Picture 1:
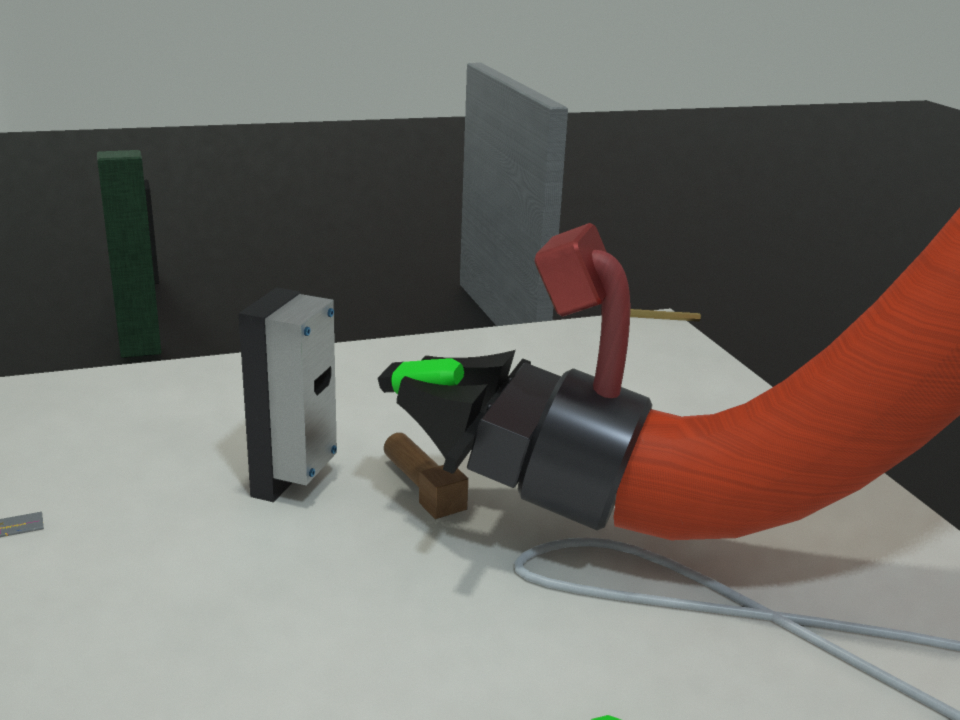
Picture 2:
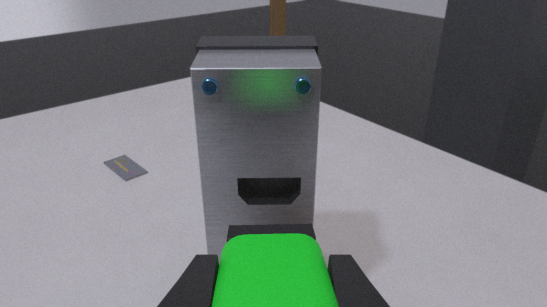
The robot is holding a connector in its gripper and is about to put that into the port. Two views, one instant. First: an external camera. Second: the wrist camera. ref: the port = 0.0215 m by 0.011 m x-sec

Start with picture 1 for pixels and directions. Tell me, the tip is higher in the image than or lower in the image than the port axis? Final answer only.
Higher
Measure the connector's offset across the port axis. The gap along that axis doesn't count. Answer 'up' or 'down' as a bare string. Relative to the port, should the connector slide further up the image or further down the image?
down
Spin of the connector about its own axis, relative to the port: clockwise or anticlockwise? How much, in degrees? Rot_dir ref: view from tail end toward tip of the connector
0 deg
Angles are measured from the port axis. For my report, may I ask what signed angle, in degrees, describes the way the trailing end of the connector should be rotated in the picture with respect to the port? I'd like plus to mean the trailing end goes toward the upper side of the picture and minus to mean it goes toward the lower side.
-13°
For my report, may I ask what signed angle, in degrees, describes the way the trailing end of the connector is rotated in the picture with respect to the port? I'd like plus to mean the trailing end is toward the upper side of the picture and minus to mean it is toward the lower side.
+13°
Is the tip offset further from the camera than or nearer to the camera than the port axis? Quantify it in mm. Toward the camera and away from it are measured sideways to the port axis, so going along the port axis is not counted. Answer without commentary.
4.4 mm nearer
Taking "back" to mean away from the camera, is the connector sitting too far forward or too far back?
too far forward
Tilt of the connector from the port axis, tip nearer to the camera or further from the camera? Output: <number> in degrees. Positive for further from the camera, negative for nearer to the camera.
+6
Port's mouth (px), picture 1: [322, 381]
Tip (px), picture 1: [386, 378]
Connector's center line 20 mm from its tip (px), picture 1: [420, 376]
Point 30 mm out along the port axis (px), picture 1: [372, 391]
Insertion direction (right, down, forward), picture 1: [-0.95, -0.17, 0.27]
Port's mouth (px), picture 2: [269, 191]
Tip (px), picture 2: [270, 242]
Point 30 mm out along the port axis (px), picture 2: [270, 249]
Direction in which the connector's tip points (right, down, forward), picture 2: [-0.03, -0.24, 0.97]
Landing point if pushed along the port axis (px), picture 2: [269, 167]
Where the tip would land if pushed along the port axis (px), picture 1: [322, 366]
